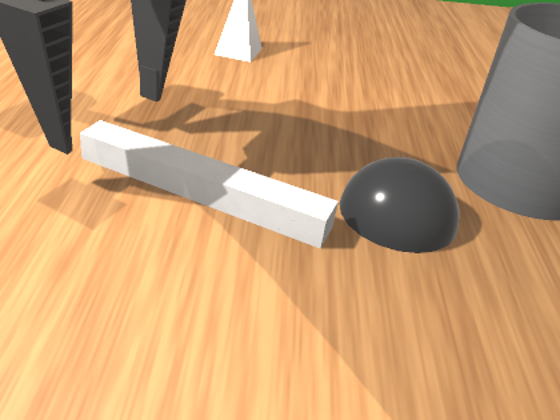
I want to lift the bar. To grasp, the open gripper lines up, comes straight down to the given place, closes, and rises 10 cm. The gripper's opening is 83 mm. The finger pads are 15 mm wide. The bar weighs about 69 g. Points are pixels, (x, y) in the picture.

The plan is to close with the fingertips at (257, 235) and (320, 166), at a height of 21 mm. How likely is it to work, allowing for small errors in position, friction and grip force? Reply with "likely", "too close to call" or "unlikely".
too close to call
